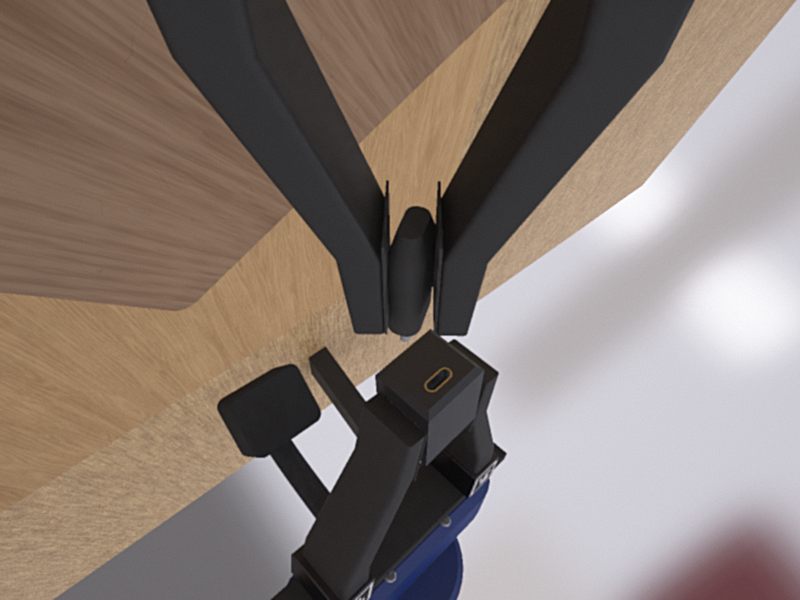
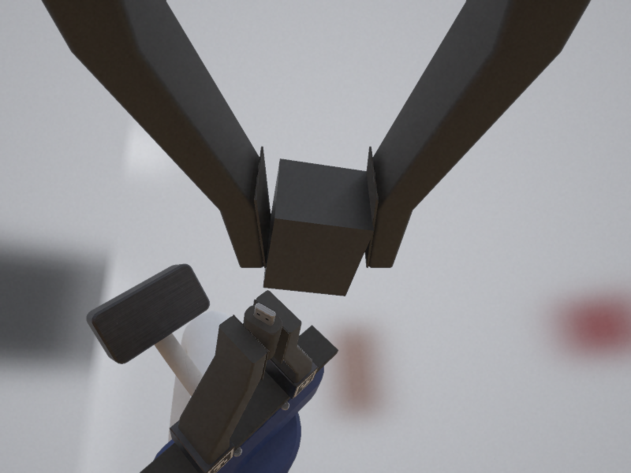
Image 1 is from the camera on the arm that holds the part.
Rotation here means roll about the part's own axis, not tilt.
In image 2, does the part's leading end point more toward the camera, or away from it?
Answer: Toward

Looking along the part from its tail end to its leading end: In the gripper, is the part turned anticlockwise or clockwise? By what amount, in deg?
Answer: 17° clockwise
